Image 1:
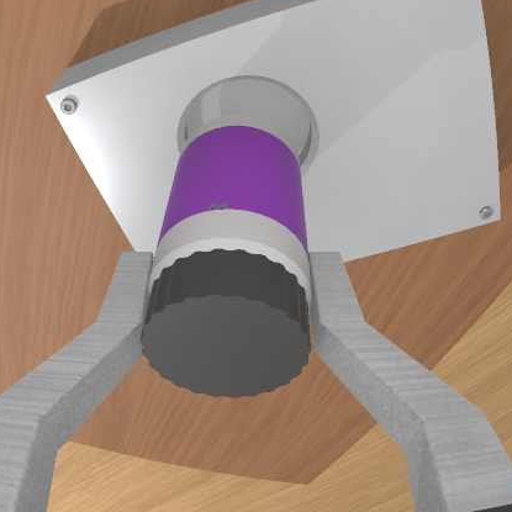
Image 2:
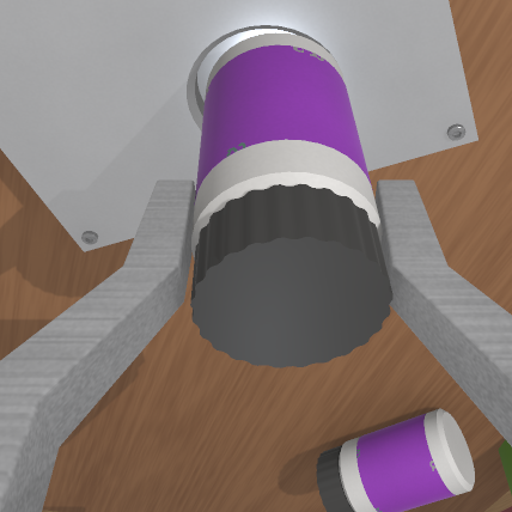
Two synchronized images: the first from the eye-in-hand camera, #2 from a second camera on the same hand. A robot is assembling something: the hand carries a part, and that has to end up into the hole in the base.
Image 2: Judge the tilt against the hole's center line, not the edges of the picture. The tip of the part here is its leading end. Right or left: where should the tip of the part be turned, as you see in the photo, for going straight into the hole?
right
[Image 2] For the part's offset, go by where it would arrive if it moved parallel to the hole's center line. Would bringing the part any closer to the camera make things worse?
Yes
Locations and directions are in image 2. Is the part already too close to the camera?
Yes
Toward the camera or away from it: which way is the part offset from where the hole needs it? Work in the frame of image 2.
Toward
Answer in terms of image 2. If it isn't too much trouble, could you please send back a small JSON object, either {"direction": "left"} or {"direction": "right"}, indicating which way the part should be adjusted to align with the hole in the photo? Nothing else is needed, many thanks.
{"direction": "left"}
